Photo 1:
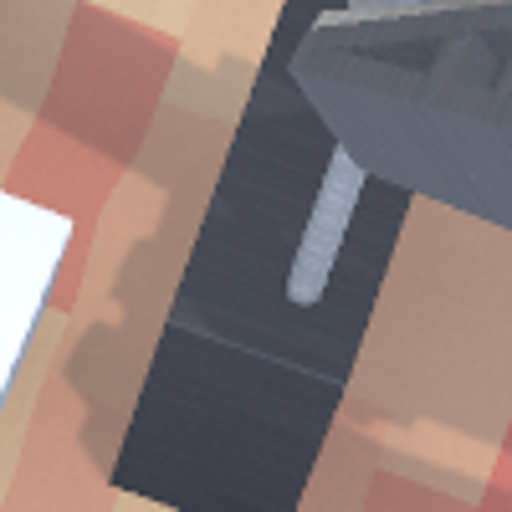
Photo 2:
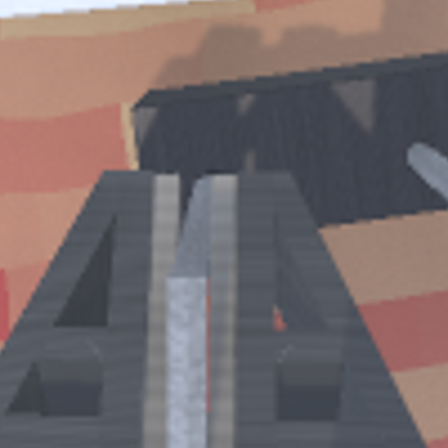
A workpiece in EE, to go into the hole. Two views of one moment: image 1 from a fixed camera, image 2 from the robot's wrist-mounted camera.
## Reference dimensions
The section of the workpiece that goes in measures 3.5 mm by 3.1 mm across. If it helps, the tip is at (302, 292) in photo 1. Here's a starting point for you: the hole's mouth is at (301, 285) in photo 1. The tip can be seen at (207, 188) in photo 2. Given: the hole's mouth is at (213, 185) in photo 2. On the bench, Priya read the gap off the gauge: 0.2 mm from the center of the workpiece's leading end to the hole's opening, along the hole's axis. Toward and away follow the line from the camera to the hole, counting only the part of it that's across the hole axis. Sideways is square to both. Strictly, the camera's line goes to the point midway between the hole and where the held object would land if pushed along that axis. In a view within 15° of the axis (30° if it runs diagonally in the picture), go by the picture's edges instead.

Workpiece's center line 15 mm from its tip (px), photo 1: (331, 214)
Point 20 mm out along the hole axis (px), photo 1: (341, 181)
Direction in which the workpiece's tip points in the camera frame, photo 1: [-0.08, 0.53, 0.84]
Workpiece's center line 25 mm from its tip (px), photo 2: (202, 214)
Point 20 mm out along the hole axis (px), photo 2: (210, 206)
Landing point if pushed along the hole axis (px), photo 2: (207, 187)
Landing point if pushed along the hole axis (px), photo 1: (302, 292)
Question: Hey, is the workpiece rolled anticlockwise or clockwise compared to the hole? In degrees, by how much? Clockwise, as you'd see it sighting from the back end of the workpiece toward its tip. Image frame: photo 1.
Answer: Hard to tell from this view: somewhere between 15 degrees clockwise and 24 degrees anticlockwise. A closer look or another angle would help.
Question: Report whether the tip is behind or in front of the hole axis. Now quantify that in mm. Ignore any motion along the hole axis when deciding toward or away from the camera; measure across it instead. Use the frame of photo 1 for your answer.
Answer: 0.9 mm in front
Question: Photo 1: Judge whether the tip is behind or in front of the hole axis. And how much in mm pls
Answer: 0.9 mm in front
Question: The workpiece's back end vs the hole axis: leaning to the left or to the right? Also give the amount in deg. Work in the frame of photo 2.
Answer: 0 degrees
